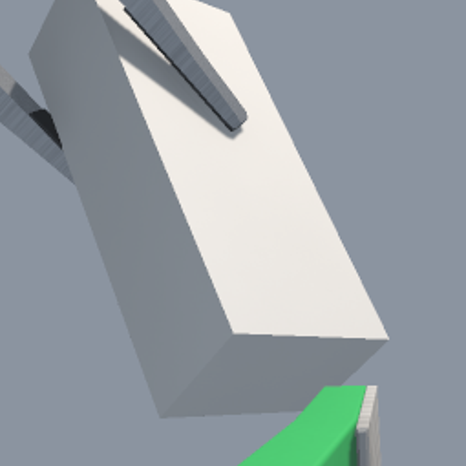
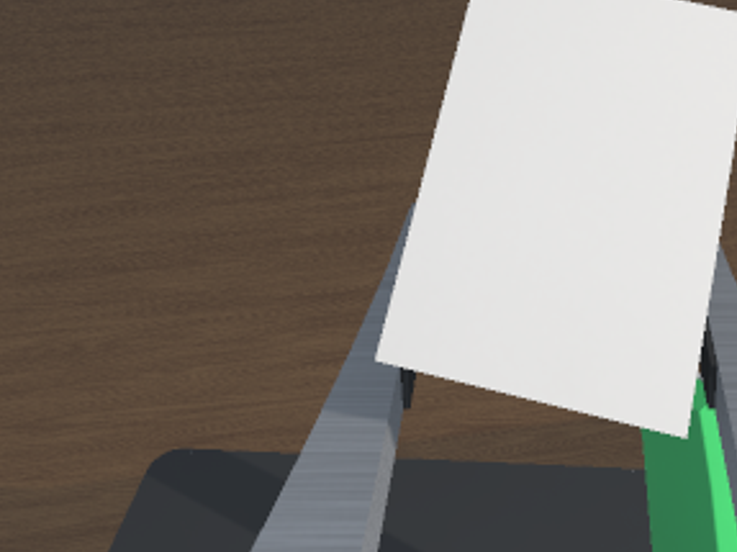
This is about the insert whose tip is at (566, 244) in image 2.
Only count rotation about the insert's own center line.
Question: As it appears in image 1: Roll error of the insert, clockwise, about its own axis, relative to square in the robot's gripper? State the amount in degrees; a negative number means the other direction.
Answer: -12.9
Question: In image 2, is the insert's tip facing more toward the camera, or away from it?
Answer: away
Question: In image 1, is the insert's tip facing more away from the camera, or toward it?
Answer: toward
